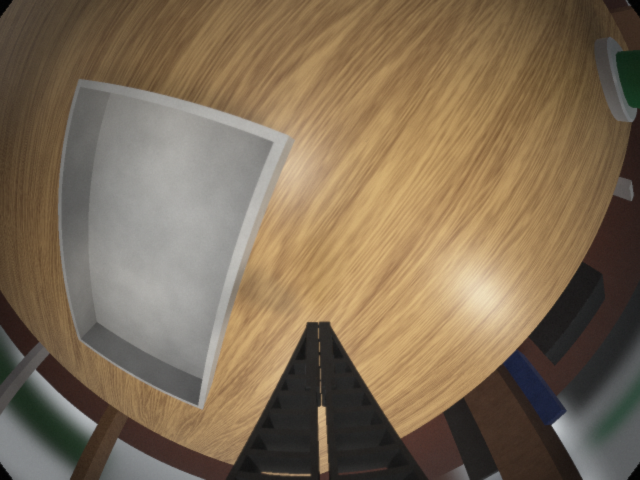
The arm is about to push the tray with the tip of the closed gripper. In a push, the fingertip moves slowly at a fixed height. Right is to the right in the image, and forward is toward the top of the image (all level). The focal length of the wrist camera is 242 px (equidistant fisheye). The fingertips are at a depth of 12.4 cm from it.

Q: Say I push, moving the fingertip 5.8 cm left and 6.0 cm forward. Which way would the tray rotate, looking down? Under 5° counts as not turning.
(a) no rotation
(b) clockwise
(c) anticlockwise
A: c

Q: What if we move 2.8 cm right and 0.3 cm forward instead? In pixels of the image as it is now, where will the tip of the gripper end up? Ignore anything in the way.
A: (371, 326)

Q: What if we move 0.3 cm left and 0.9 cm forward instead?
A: (312, 319)

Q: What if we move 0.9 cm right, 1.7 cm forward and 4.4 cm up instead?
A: (346, 376)

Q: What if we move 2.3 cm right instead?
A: (361, 331)
